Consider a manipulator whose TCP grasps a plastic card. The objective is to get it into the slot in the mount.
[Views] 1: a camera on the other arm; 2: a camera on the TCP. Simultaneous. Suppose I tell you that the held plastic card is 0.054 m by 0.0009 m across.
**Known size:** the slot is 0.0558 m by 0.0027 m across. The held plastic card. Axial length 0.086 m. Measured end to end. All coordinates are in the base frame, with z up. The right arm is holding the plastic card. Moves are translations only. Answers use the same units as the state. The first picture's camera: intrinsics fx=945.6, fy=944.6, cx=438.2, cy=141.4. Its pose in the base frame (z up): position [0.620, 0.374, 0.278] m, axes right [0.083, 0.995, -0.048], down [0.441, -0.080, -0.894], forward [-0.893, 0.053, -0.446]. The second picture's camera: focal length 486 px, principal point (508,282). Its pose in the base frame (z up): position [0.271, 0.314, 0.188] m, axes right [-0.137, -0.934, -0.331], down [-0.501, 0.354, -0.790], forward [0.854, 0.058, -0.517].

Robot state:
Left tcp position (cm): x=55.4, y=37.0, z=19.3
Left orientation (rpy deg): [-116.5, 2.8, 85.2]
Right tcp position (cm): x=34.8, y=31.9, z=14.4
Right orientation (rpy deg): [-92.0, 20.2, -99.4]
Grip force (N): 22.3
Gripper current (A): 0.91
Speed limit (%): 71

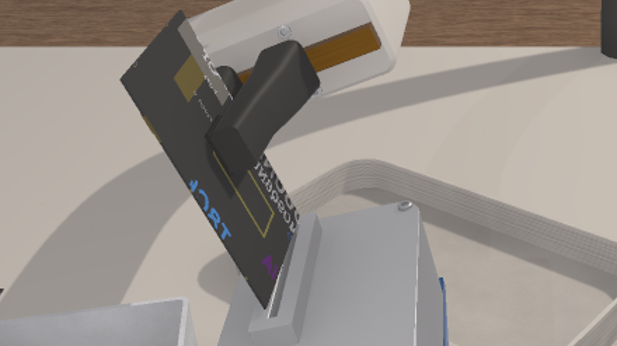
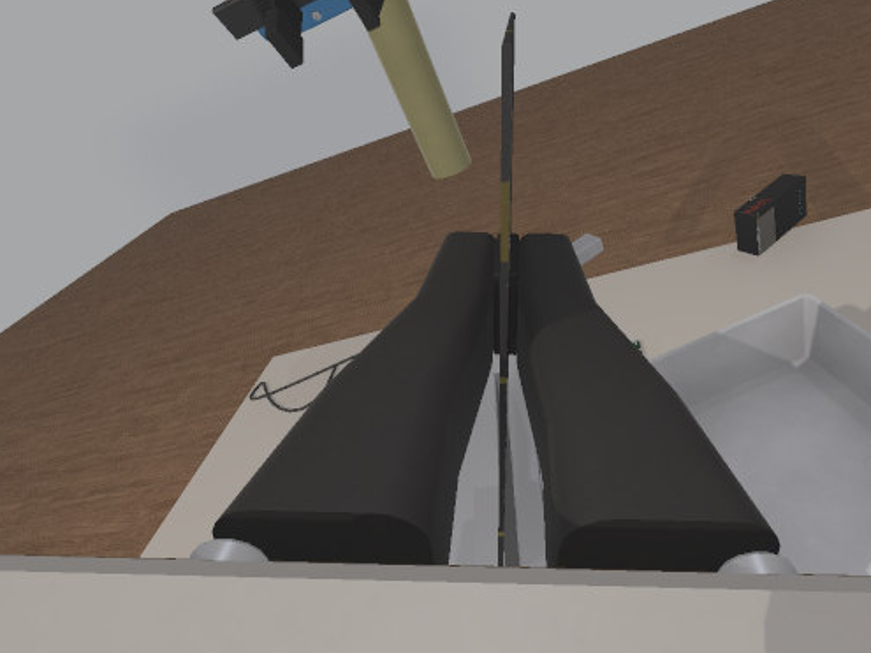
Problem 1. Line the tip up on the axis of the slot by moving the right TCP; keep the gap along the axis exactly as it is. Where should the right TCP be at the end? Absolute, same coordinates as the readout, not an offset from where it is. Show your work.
Now at x=34.8, y=31.9, z=14.4
Move by x=0.1, y=0.0, z=0.0
x: 34.8 + 0.1 = 34.9
y: 31.9 + 0.0 = 31.9
z: 14.4 + 0.0 = 14.4
So: x=34.9, y=31.9, z=14.4
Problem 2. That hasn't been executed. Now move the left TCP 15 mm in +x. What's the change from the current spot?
x=1.5, y=0.0, z=0.0
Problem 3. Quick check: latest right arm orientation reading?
[-92.0, 20.2, -99.4]
